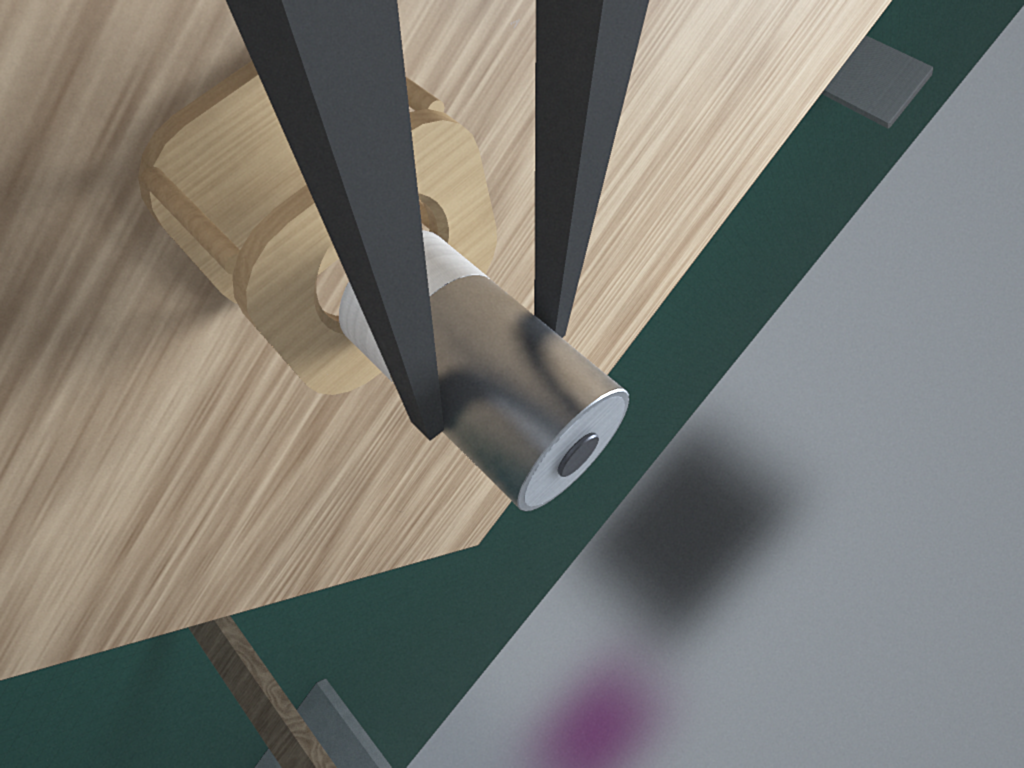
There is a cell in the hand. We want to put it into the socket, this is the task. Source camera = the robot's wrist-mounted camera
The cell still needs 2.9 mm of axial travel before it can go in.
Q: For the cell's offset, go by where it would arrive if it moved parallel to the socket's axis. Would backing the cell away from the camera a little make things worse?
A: Yes

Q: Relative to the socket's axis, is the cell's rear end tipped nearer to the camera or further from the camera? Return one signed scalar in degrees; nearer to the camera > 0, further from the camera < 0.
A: 0
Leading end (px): (395, 289)
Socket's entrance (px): (385, 267)
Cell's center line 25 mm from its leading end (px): (462, 350)
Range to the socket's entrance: 17.2 cm
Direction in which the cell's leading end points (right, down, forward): [-0.68, -0.61, 0.40]
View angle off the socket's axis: 53 degrees
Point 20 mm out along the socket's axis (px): (439, 315)
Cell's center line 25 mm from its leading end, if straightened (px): (462, 350)
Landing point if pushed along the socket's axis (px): (387, 282)
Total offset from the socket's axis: 5 mm
